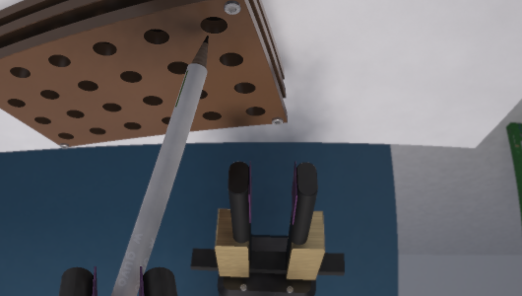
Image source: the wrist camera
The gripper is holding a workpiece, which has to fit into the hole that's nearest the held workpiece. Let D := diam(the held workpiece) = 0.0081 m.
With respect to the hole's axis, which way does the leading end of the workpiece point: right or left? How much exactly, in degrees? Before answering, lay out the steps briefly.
Leading end at (207, 36)
50 mm back along its center line: (175, 138)
If it were straight, that would be at (206, 144)
The difference has a component of 30.5 px left
At about 2.72 px/mm, that's 30.5 / 2.72 = 11.2 mm
Its rear end leans asin(11.2 / 50) = 13° that way, so its leading end points right
Final answer: 13° right

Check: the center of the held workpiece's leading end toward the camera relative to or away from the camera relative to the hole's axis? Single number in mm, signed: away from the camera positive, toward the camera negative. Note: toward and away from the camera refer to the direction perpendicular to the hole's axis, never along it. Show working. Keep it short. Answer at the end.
Leading end at (207, 36), hole at (214, 25)
Gap along the axis ≈ 4.0 mm
Pushed straight in, it lands at (207, 28)
Its miss has a component of 3.7 px away from the camera
Scale that way ≈ 1.48 px/mm
Offset = 3.7 / 1.48 = 2.5 mm
Final answer: 2.5

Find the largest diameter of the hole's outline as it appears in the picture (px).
27

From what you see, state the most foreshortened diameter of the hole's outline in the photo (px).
17

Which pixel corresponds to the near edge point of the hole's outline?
(213, 16)

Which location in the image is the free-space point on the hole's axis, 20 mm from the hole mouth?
(214, 63)
